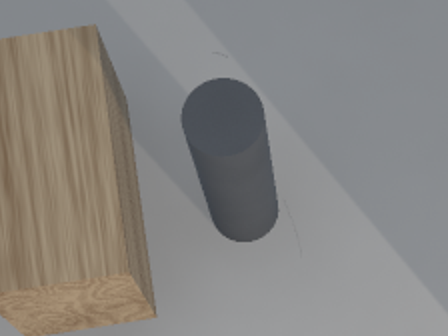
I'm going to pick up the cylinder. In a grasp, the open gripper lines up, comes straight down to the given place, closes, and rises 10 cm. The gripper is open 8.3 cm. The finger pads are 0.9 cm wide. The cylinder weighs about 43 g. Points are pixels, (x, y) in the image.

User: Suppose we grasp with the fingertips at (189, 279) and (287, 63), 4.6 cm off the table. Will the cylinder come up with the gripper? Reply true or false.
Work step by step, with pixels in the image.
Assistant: Way in: clear.
The fingers overlap it by 4.8 cm from their tips.
Width at the pads: 2.4 cm
Once gripped, the pads press on it head-on.
Weight: about 43 g
Center of mass: (234, 168), 0.1 cm horizontally from the middle of where it's gripped
The pads can hold that.
Answer: true
